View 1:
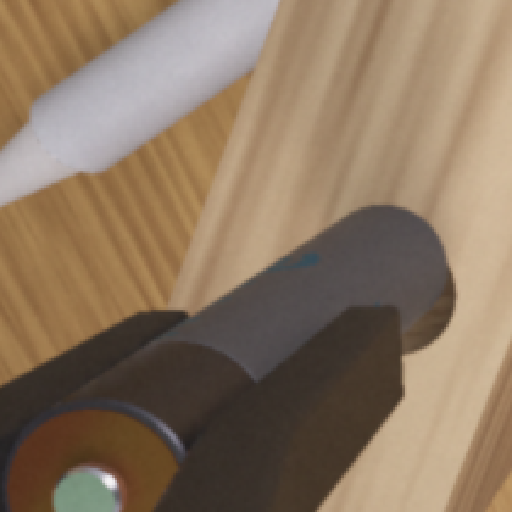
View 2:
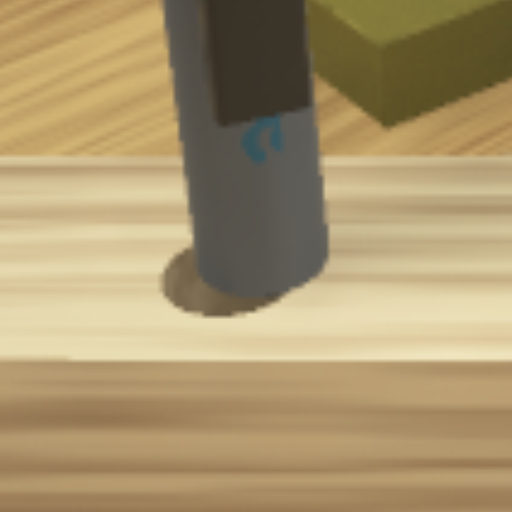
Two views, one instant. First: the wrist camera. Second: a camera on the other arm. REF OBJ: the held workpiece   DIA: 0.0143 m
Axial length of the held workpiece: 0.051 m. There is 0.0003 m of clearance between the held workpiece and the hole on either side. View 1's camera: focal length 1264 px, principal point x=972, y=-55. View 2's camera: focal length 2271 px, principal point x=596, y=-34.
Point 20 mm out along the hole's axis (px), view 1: x=305, y=367
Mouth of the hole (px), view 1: x=391, y=293
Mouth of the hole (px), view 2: x=230, y=274
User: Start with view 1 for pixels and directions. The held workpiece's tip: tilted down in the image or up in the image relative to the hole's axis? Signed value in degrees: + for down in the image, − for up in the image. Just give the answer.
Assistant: 0
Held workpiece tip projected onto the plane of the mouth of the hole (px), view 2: x=264, y=265
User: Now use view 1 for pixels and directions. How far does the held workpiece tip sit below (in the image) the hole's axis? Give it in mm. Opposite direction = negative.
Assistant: -3.7
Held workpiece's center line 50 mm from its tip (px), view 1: x=95, y=492
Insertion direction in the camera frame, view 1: [-0.03, -0.09, 1.00]
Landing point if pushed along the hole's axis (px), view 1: x=388, y=262
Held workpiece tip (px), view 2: x=263, y=259
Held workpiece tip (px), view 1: x=385, y=264
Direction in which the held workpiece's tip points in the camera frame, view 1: [-0.03, -0.09, 1.00]
